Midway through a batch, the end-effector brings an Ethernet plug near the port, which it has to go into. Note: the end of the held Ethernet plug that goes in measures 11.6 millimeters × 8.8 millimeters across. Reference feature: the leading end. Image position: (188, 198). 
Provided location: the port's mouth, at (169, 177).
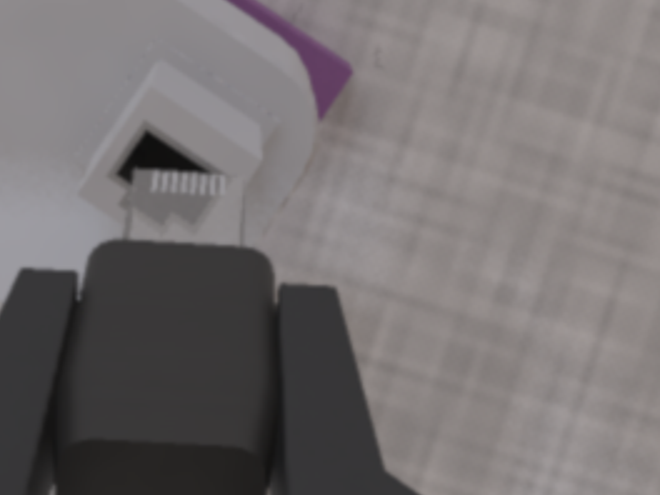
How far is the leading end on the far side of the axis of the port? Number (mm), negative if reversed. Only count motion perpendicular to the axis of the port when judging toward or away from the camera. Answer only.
-6.3
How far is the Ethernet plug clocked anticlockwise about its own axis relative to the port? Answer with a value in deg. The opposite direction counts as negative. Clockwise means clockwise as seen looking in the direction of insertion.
+29.8
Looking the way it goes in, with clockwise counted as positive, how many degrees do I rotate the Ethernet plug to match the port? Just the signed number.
+29.8
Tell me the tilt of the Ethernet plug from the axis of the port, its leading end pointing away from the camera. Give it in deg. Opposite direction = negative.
-14.4
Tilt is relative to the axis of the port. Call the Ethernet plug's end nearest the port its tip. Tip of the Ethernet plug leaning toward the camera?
Yes
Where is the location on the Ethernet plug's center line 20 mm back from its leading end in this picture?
(175, 332)
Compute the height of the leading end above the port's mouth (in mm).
23.9
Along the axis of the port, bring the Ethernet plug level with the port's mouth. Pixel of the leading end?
(197, 132)
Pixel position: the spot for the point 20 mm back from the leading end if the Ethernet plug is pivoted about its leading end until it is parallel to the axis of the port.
(176, 279)
